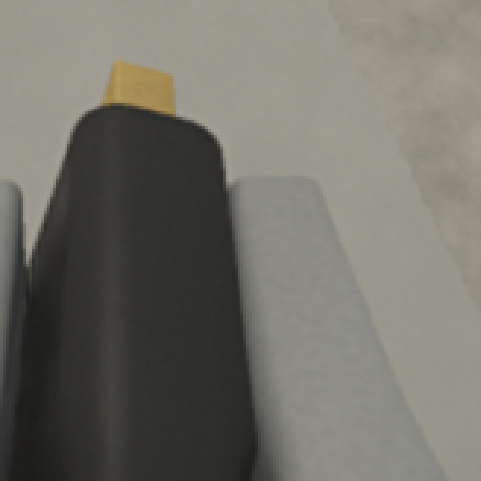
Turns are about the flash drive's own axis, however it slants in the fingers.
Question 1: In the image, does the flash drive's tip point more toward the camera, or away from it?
Away

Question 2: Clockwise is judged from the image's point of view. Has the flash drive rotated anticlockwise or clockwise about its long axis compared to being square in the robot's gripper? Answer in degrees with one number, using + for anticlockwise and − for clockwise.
-17.7

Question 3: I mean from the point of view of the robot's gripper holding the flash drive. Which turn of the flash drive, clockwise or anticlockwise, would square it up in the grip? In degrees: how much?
17.7° anticlockwise
